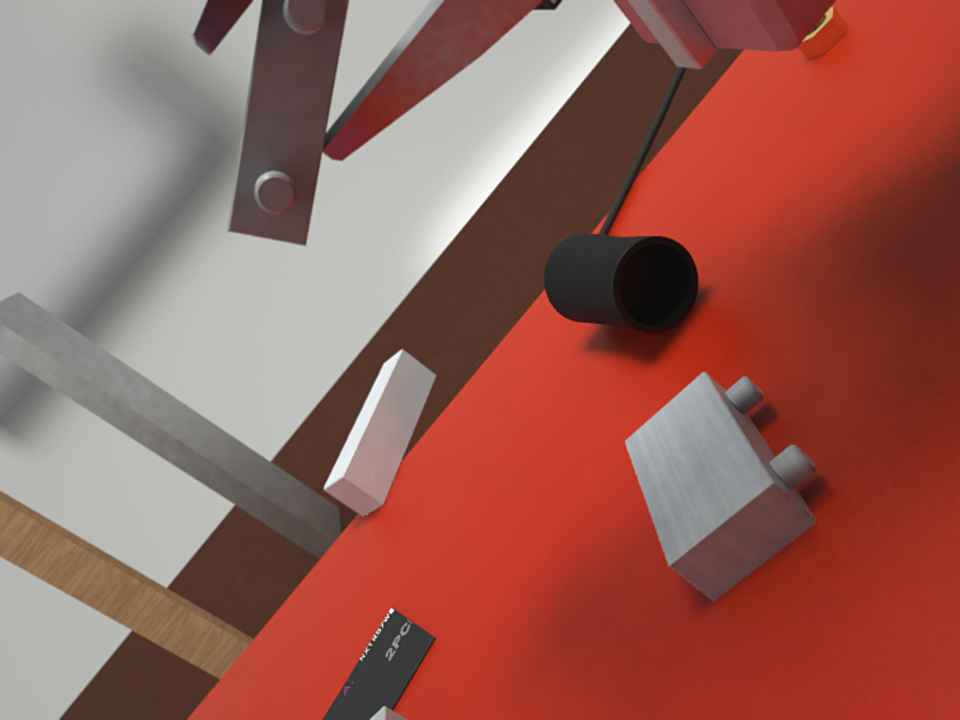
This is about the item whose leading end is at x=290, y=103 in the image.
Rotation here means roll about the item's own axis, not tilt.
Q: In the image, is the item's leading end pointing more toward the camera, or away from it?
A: toward
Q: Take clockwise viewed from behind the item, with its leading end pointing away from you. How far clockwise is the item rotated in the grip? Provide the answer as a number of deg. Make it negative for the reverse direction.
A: 28
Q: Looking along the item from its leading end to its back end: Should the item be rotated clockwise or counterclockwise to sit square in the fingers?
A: clockwise
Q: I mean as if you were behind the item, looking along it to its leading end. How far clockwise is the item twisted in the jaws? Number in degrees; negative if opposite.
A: 28
